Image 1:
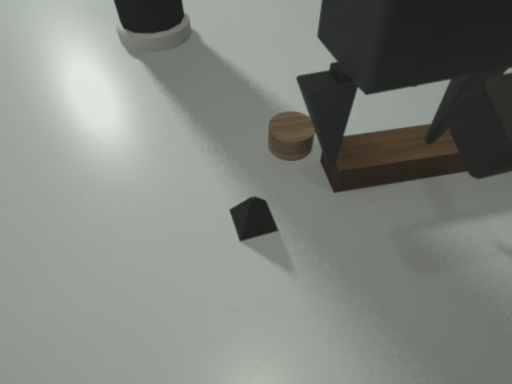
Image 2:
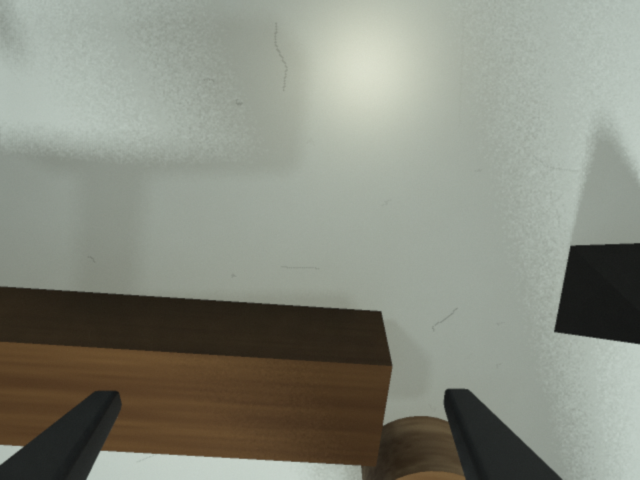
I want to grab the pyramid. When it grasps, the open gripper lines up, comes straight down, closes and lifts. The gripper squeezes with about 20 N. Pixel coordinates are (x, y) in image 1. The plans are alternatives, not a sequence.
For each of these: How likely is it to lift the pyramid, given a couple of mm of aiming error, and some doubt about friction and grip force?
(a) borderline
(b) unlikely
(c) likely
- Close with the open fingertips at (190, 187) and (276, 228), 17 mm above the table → b
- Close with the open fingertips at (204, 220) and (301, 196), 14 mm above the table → a
